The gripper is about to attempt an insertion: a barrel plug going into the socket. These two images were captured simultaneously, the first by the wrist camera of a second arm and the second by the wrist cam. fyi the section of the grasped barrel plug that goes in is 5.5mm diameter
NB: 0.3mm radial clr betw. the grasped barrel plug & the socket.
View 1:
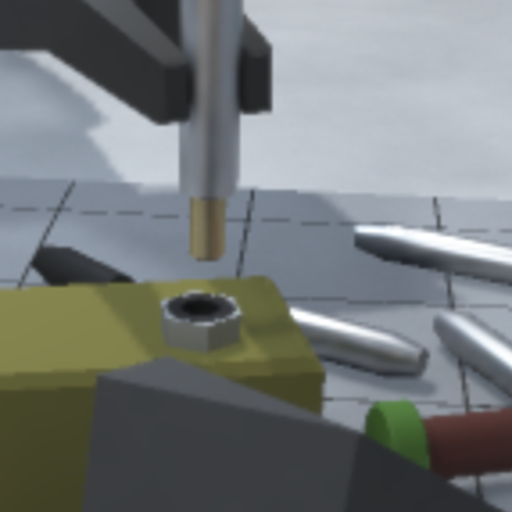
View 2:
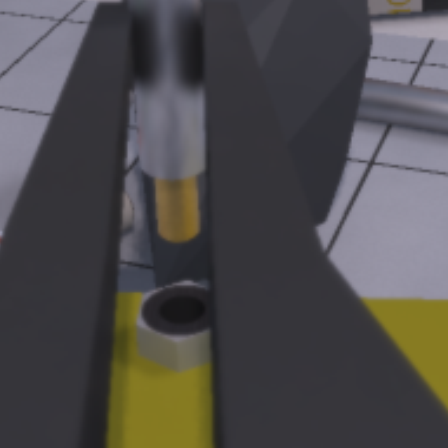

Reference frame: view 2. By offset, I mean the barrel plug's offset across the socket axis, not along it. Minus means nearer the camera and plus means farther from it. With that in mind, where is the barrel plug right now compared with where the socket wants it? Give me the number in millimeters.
+3.0 mm

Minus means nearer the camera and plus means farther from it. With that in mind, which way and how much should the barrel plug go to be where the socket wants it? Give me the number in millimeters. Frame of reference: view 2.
-3.0 mm

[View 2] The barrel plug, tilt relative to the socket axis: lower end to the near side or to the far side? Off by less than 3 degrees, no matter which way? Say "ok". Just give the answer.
ok

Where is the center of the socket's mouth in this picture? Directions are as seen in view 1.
(200, 307)

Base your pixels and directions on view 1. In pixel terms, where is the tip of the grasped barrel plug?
(206, 257)

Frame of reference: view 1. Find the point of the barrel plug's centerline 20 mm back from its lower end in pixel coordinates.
(209, 130)

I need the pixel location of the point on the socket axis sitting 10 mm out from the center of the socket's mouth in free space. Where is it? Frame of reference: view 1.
(202, 247)

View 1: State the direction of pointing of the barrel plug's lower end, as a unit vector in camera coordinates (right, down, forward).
[0.00, 0.95, 0.30]

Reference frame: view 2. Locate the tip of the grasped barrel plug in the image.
(179, 234)

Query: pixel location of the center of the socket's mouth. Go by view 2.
(182, 309)

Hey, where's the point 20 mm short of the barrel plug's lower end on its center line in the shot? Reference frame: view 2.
(170, 99)

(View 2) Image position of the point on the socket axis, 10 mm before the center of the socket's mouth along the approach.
(178, 244)

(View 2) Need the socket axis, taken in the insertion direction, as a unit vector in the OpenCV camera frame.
[0.05, 0.95, 0.32]

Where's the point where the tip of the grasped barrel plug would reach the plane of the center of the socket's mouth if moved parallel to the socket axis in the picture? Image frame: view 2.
(183, 296)

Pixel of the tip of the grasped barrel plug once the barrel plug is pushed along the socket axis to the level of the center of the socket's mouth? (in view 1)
(205, 315)

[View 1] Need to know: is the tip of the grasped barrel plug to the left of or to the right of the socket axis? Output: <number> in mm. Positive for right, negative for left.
0.8

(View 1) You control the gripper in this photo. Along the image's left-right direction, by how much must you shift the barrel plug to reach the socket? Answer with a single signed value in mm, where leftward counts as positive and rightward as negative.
+0.8 mm
